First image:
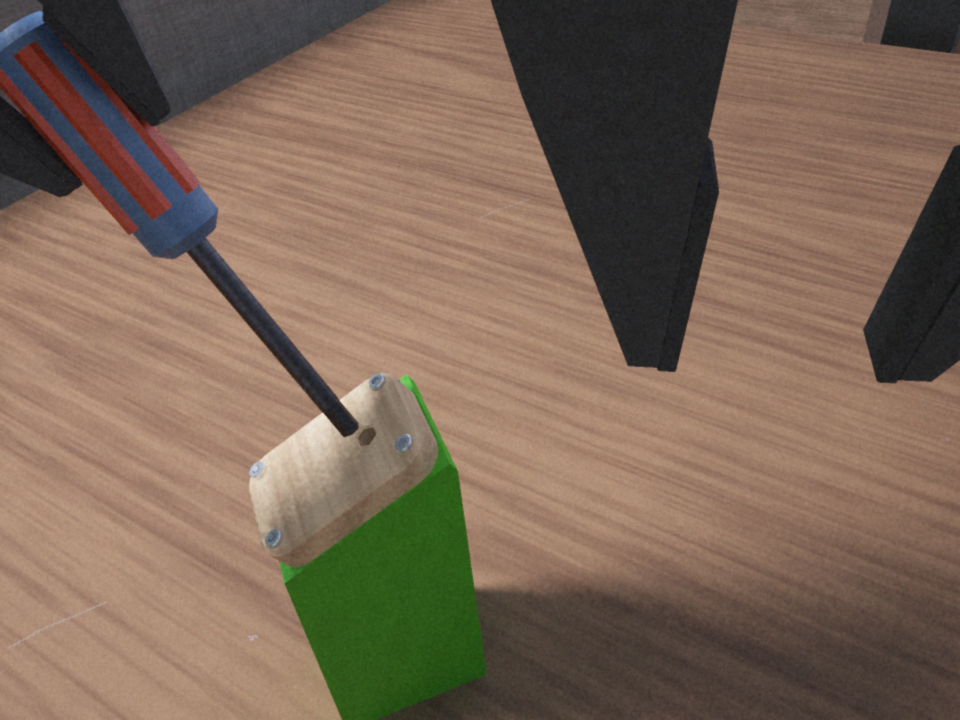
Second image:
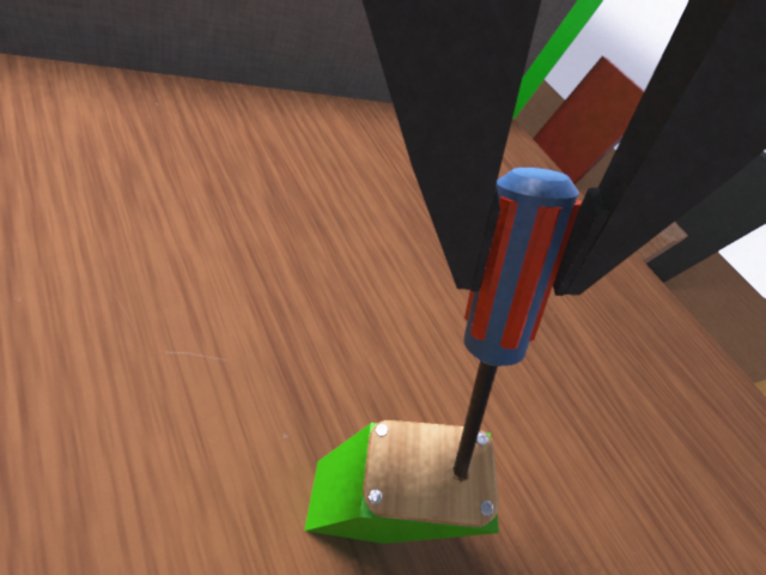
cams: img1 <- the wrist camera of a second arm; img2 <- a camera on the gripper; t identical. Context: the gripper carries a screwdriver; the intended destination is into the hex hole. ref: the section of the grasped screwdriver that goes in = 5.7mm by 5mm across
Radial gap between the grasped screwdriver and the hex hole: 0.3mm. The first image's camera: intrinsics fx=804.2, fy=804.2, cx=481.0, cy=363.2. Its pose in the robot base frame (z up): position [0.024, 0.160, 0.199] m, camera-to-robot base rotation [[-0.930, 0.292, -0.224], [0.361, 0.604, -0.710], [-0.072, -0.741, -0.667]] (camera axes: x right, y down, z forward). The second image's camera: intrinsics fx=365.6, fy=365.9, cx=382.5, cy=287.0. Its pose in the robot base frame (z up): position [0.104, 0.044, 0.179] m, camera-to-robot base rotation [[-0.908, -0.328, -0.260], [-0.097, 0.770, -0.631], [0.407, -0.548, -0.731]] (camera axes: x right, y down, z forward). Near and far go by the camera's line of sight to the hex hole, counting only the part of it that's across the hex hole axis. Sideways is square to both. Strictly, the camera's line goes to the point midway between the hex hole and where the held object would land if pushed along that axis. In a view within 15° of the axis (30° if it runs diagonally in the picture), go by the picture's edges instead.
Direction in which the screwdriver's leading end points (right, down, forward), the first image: [0.53, 0.74, 0.42]
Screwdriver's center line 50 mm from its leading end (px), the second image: (484, 381)
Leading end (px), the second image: (459, 472)

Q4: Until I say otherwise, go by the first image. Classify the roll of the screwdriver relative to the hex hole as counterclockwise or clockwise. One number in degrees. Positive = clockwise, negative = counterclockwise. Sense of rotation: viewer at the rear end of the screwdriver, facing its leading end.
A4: 0
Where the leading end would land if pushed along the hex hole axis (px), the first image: (363, 440)

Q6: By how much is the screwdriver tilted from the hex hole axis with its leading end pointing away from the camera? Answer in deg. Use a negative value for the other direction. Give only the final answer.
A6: -18

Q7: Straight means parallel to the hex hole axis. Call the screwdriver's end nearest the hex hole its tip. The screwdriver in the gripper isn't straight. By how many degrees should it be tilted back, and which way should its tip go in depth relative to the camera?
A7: 18°, tip away from the camera
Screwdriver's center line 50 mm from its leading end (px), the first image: (229, 285)
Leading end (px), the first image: (351, 430)
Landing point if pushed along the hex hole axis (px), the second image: (458, 475)
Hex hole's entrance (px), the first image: (365, 435)
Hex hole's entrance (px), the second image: (460, 473)

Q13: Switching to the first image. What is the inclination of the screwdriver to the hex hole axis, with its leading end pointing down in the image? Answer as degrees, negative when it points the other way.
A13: 10

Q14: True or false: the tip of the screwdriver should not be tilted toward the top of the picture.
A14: False

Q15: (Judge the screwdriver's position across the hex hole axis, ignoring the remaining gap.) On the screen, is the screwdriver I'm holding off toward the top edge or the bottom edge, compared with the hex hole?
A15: bottom

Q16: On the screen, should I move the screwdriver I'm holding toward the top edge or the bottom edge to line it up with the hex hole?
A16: top
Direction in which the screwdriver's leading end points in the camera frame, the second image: [-0.05, 0.86, 0.51]
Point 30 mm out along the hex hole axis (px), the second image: (471, 452)
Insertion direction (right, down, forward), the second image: [0.04, 0.64, 0.77]
